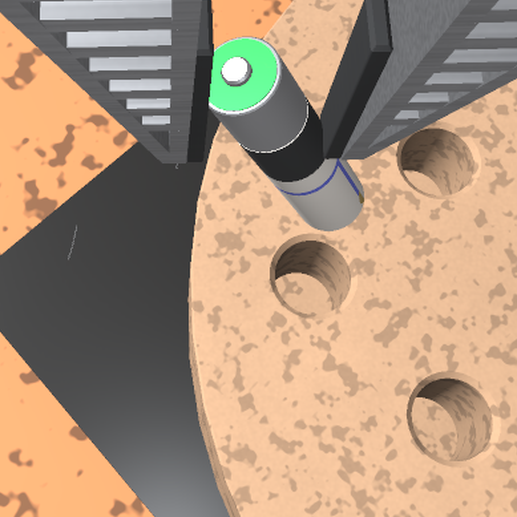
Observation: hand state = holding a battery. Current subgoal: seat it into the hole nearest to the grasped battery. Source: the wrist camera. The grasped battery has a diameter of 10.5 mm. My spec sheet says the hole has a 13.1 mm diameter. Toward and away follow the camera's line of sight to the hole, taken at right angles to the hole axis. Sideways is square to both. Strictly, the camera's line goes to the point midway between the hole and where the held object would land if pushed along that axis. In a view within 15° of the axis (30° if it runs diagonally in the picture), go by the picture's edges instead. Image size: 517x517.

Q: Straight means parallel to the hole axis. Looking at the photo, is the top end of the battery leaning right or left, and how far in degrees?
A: Left, 21°
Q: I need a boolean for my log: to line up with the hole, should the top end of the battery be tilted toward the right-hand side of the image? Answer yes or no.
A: yes
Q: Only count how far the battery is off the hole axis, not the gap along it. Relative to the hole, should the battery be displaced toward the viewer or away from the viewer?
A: Toward the viewer
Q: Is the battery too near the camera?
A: No
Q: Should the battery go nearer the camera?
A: Yes
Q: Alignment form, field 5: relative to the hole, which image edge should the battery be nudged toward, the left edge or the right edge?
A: Right edge
